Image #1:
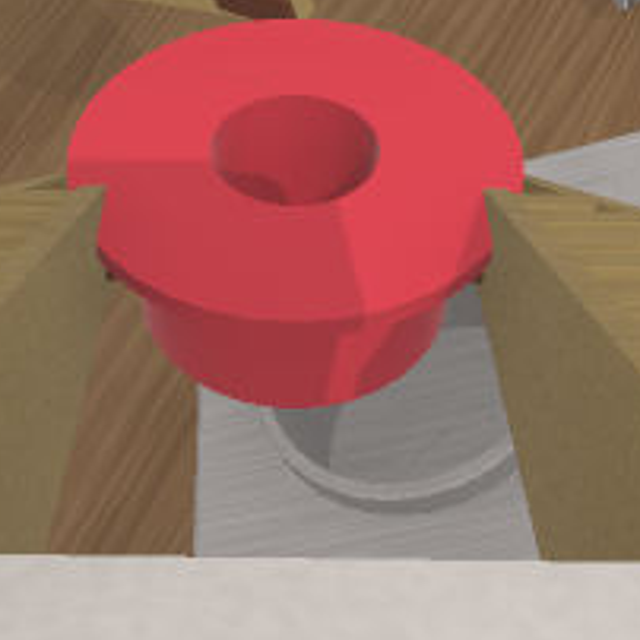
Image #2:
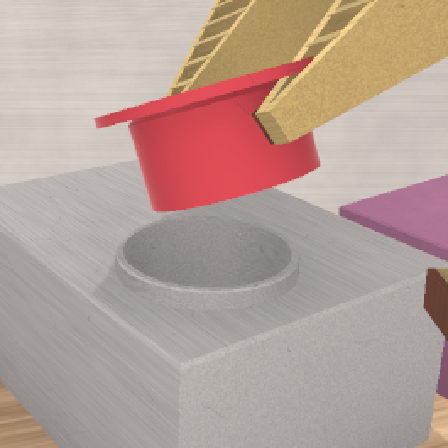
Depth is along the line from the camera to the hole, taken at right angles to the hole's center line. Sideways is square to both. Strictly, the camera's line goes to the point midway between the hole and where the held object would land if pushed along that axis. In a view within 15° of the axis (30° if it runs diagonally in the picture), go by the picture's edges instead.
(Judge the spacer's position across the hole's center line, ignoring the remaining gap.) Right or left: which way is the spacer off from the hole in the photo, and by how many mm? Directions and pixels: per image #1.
Left, 7.2 mm
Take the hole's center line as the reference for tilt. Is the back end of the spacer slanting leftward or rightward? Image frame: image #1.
It slants rightward.
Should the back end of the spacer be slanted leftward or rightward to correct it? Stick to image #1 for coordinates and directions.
It should be slanted leftward.
